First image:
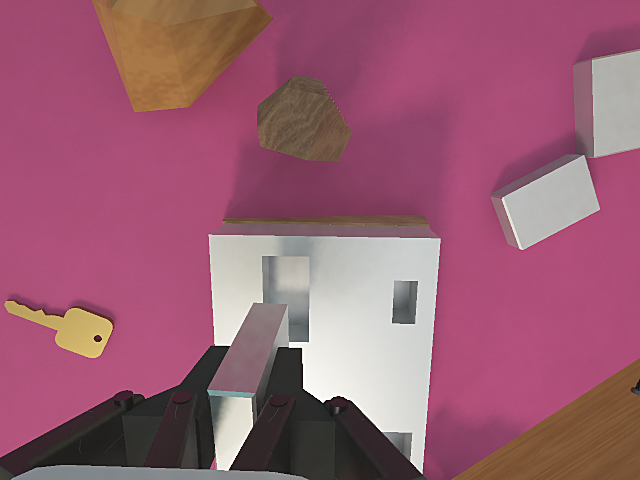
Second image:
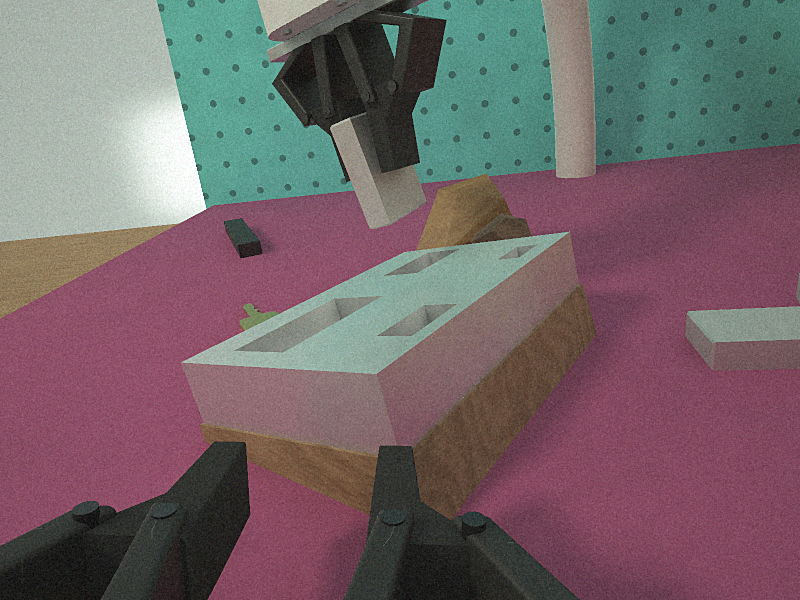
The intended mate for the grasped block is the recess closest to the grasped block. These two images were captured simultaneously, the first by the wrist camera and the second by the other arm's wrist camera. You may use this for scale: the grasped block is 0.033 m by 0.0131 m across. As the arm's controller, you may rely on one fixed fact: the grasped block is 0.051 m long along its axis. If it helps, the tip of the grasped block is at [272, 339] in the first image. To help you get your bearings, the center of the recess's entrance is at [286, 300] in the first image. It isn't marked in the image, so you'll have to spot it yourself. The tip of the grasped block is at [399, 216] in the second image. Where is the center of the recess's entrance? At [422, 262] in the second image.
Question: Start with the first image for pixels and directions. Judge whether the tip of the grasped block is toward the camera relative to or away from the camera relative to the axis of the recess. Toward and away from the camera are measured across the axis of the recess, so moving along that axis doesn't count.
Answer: Away

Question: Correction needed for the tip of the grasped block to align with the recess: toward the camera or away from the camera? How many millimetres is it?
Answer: Toward, 7 mm

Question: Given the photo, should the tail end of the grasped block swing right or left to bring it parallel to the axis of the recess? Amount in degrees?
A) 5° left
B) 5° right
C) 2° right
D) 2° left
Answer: C

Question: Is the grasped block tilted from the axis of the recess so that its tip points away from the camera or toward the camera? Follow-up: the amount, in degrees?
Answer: Toward, 7°

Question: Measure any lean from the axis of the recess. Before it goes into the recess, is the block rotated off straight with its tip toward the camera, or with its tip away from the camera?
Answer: It's rotated with its tip toward the camera.
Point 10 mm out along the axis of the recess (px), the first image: [283, 308]
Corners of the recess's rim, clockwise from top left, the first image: [261, 255], [309, 256], [309, 342], [264, 341]
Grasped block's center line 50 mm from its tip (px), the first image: [234, 441]
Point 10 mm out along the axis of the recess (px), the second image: [417, 243]
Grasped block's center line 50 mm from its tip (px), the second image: [361, 115]
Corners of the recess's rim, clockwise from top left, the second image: [383, 276], [427, 252], [459, 248], [416, 273]
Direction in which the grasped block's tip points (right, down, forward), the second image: [0.35, 0.89, 0.28]
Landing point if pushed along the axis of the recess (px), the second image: [412, 266]
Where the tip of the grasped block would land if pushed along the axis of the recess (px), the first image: [281, 313]

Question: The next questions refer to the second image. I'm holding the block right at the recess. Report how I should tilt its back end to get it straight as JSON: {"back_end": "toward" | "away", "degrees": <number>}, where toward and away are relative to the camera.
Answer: {"back_end": "away", "degrees": 3}

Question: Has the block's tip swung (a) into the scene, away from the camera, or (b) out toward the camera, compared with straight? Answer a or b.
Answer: a
